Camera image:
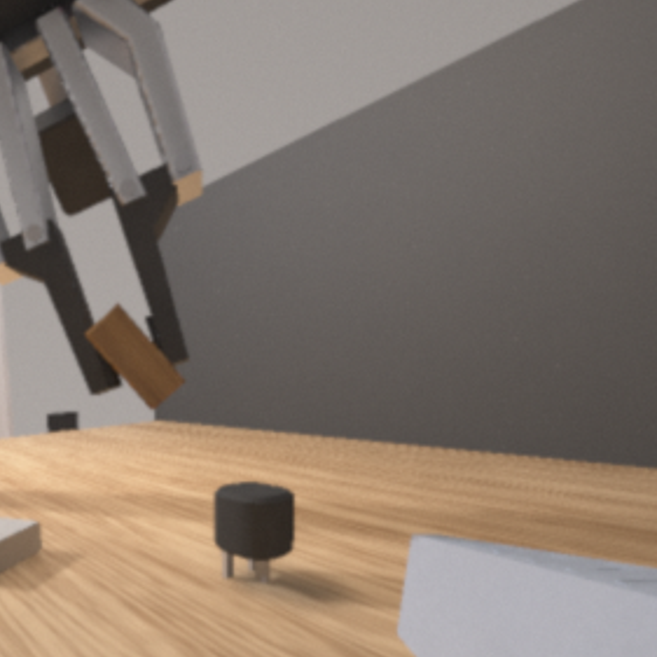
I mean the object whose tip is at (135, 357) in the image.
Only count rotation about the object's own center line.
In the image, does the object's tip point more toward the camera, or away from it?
toward

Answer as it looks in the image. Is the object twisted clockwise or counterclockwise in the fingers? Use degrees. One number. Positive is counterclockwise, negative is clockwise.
21

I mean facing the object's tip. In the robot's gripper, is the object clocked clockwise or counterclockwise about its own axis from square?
counterclockwise

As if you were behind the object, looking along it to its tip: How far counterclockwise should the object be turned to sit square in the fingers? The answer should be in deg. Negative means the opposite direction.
21
